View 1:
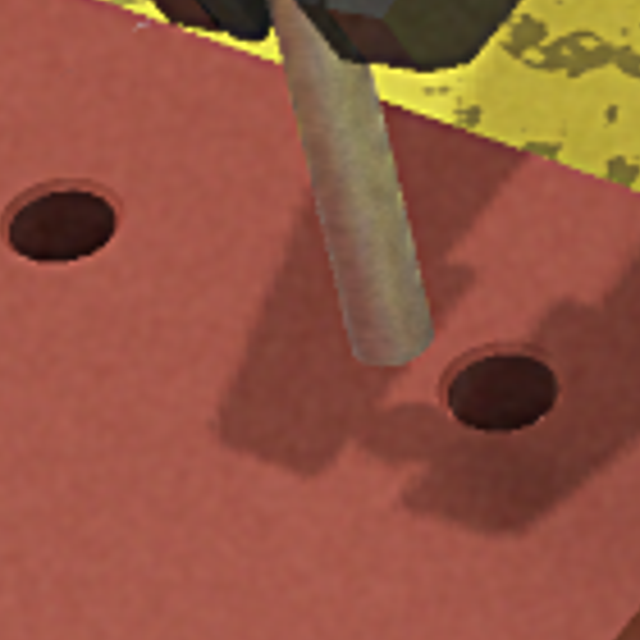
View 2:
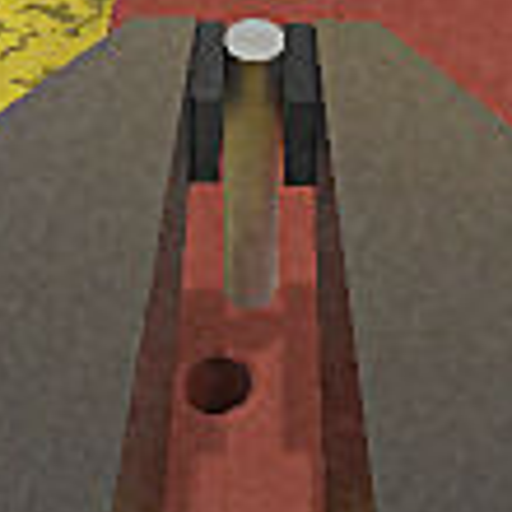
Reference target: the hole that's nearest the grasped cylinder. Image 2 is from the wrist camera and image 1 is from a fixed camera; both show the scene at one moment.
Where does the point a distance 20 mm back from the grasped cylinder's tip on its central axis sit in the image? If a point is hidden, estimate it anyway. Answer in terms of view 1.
(326, 64)
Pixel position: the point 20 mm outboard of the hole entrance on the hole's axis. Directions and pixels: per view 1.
(469, 134)
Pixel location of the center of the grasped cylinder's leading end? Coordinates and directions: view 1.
(392, 340)
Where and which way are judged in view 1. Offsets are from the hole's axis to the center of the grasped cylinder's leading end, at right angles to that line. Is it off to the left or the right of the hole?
left
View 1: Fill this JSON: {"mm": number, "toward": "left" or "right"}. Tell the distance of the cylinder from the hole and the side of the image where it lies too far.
{"mm": 6.0, "toward": "left"}
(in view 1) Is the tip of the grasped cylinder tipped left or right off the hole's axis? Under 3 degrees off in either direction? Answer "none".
Right
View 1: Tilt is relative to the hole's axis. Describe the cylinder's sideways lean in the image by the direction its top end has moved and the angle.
Left, 4°
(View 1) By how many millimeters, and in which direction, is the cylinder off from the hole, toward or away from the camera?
2.0 mm toward the camera
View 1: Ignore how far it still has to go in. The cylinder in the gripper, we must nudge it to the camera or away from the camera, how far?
Away from the camera, 2.0 mm.
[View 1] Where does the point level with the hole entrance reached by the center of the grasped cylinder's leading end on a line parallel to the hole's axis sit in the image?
(404, 423)
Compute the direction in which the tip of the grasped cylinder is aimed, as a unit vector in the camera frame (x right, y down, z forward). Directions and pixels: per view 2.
[-0.01, 0.75, 0.66]
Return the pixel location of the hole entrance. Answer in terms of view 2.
(215, 380)
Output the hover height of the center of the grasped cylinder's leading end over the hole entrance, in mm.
6.7 mm
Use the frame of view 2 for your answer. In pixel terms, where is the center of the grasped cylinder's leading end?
(249, 288)
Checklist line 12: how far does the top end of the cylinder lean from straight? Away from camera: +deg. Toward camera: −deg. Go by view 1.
6°
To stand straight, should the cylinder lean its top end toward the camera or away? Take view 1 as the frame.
toward
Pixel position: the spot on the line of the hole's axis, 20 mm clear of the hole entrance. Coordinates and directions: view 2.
(188, 232)
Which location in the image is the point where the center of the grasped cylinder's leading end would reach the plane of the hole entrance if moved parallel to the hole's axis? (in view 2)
(256, 335)
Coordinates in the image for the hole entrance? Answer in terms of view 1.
(502, 385)
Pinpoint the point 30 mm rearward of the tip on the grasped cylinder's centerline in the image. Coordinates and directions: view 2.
(254, 54)
